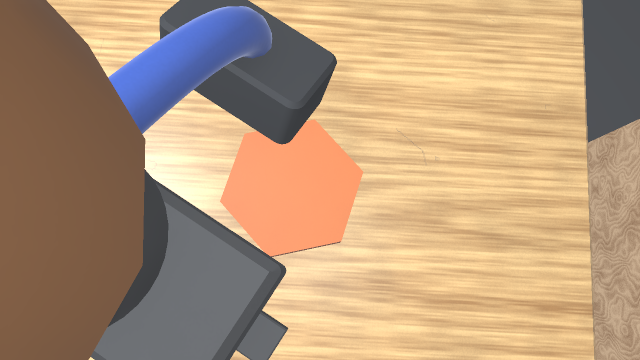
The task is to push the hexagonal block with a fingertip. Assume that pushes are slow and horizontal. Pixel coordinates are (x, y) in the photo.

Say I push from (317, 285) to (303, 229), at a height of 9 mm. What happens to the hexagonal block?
It slides along with almost no turn.
